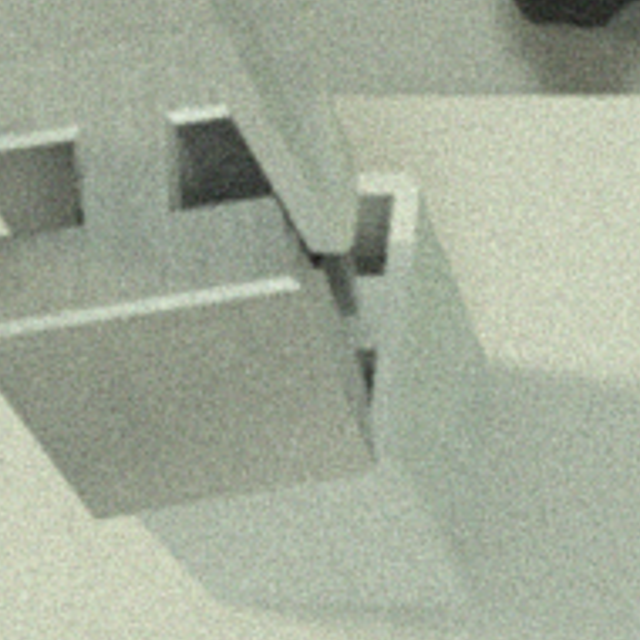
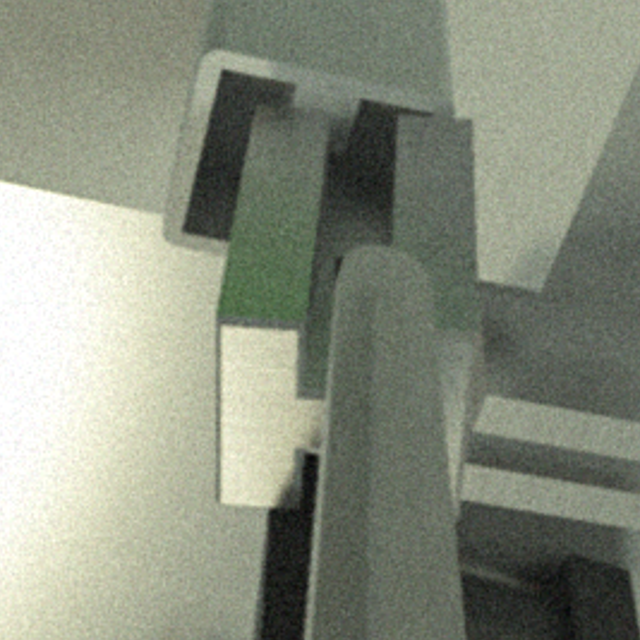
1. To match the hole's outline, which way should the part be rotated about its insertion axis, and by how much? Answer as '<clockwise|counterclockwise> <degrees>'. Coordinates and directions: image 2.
clockwise 12

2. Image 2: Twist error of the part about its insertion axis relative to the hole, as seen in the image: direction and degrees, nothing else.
counterclockwise 12°

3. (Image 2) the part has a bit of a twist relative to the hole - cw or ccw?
ccw

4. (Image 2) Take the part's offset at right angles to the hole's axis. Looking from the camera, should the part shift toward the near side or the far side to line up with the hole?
Near side

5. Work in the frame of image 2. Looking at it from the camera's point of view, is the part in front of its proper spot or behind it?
behind

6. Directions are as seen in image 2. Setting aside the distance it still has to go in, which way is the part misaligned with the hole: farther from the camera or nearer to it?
Farther

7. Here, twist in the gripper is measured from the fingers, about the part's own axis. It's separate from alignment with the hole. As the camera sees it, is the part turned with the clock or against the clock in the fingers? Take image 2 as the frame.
against

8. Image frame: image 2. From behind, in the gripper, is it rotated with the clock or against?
against

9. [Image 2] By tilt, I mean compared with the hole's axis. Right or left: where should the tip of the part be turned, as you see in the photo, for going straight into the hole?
left

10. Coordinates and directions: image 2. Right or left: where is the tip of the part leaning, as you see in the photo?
right

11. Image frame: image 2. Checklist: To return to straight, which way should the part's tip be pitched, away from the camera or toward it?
The tip should be pitched 3° toward the camera.

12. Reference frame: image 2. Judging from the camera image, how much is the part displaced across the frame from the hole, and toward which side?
7.2 mm toward the right

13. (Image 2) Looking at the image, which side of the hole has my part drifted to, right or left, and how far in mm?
Right, 7.2 mm

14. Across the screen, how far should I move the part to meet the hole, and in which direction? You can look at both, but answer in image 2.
7.2 mm to the left
